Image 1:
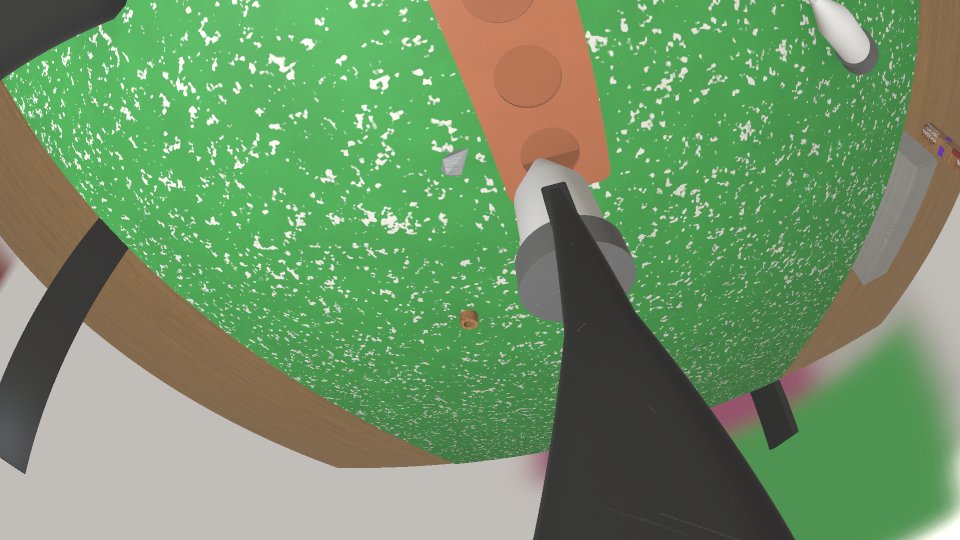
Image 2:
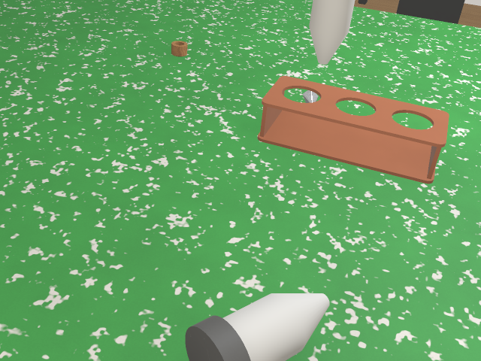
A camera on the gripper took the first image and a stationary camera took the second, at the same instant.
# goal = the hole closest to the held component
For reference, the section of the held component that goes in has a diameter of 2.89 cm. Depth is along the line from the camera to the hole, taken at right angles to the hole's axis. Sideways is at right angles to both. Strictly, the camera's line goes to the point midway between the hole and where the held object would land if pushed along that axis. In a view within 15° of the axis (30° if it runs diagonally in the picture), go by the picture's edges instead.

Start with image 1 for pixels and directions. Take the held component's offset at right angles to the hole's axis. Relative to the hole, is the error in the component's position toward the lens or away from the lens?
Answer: Toward the lens

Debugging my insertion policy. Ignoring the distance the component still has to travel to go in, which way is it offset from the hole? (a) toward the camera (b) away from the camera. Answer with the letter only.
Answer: a

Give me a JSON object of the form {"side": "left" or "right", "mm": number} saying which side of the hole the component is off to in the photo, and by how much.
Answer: {"side": "left", "mm": 6}

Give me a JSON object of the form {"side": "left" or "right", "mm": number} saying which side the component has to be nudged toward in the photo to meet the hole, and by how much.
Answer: {"side": "right", "mm": 6}
